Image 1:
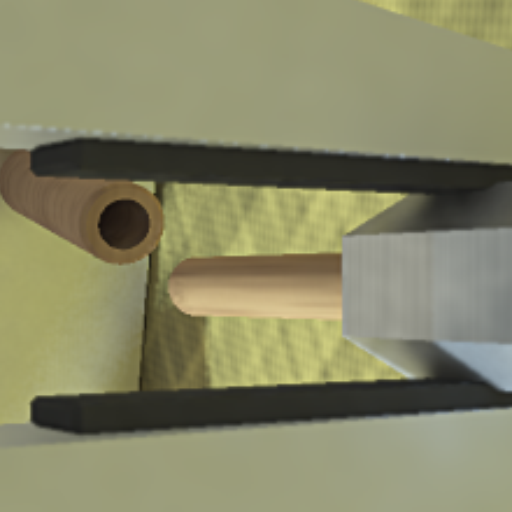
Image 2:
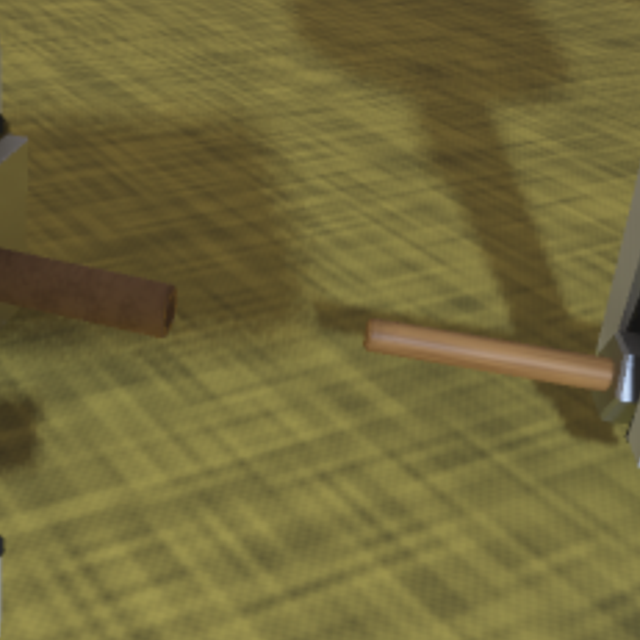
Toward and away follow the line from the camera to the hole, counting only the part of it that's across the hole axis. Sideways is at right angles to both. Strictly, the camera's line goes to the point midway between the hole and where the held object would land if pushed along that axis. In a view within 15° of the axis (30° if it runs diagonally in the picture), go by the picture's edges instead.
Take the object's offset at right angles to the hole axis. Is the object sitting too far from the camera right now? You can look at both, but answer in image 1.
No
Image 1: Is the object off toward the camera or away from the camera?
toward the camera
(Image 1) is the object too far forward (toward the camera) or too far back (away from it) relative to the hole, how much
too far forward, 2.9 mm
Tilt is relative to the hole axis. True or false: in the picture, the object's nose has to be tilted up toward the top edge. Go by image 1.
True
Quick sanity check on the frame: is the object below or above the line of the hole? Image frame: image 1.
Below
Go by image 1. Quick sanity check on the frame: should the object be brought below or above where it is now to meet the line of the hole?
Above
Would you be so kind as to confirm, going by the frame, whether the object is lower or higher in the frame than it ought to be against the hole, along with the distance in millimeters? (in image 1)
Lower, 1.9 mm
